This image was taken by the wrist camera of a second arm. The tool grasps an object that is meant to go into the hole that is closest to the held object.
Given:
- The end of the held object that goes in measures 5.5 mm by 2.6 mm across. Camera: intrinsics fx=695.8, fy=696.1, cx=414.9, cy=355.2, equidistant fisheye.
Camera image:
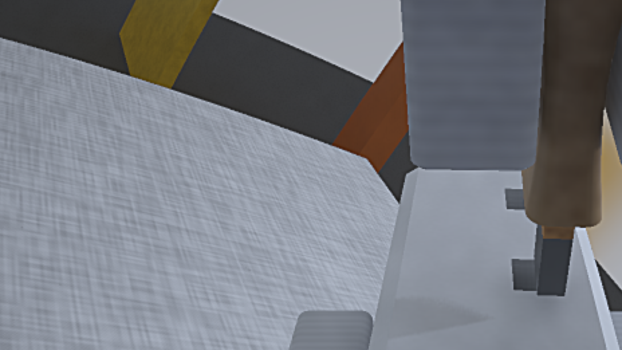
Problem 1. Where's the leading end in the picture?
(548, 277)
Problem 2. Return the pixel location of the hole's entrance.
(529, 274)
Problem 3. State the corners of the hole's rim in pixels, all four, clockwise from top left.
(511, 258), (543, 260), (548, 291), (513, 290)
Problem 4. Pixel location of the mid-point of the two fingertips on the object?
(571, 136)
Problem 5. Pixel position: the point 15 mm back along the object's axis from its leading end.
(563, 142)
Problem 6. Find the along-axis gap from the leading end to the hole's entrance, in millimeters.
1.7
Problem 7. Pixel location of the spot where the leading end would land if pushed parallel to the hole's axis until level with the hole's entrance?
(547, 291)
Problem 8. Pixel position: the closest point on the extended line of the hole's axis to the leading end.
(530, 260)
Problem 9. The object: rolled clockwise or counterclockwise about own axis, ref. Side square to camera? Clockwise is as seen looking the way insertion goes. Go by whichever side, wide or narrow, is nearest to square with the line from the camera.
Counterclockwise
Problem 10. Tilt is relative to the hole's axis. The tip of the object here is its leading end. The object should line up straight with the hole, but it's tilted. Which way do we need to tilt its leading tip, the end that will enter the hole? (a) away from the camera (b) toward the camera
b
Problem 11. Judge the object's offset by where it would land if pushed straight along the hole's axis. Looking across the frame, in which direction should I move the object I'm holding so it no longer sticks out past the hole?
To the left.
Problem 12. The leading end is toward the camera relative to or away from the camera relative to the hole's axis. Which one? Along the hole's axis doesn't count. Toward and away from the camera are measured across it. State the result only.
Toward
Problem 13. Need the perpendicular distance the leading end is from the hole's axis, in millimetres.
3.5
